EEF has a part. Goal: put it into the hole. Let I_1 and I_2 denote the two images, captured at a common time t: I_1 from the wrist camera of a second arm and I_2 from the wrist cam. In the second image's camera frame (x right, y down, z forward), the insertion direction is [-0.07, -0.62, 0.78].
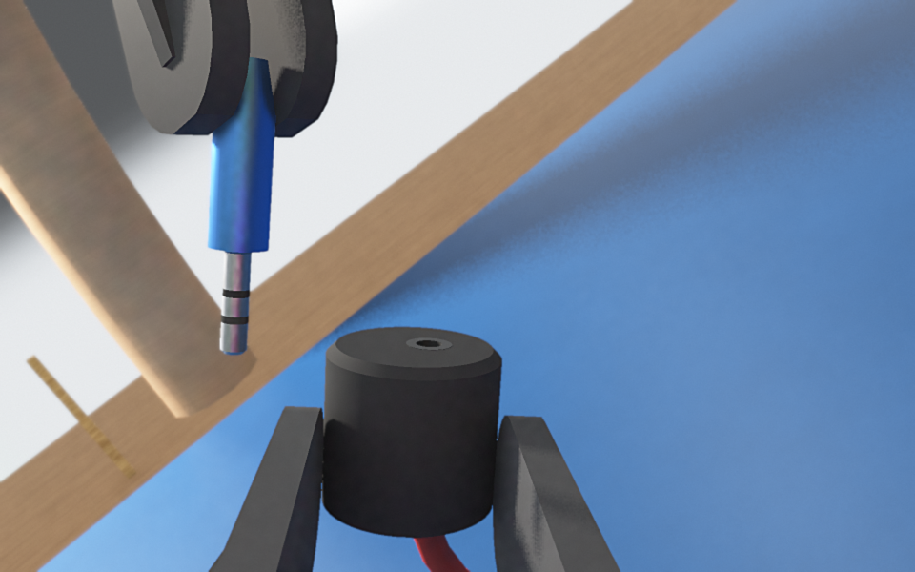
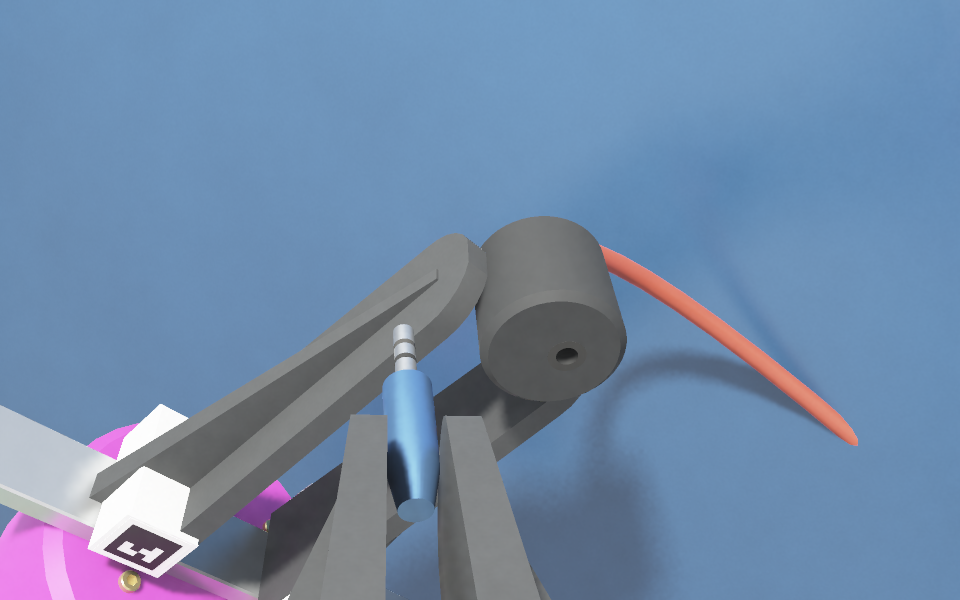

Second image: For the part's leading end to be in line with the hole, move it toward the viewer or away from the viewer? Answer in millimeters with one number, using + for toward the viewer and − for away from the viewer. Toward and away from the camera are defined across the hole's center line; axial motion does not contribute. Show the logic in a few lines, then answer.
The second image: tip at (403, 330), hole at (567, 356)
The first image: tip at (233, 352), hole at (429, 344)
Let g be the gap along the axis, d the offset away from the second image's camera, and s the offset to the right in the second image
s ≈ -27.7 mm
In the second image it looks -9.8 mm out along the axis: 0.68 g + 0.73 d + 0.09 s = -9.8
In the first image it looks -2.4 mm out along the axis: 0.97 g - 0.15 d + 0.2 s = -2.4
Solving: g = 1.5 mm, d = -11.4 mm
Answer: -11.4

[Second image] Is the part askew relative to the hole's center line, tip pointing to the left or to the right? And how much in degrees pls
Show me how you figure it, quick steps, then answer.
Tip at (403, 330)
30 mm back along its center line: (412, 465)
If it were straight, that would be at (403, 465)
The difference has a component of 9.3 px to the right
At about 6.99 px/mm, that's 9.3 / 6.99 = 1.3 mm
Its back end leans asin(1.3 / 30) = 2° that way, so its tip points to the left
Answer: left, 2 deg
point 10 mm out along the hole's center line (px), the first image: (432, 278)
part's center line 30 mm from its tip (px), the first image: (244, 123)
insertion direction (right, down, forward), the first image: [-0.05, 0.98, 0.19]
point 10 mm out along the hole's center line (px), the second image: (575, 395)
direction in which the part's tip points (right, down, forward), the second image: [-0.11, -0.62, 0.78]
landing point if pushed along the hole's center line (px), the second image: (403, 324)
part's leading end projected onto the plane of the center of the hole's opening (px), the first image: (233, 363)
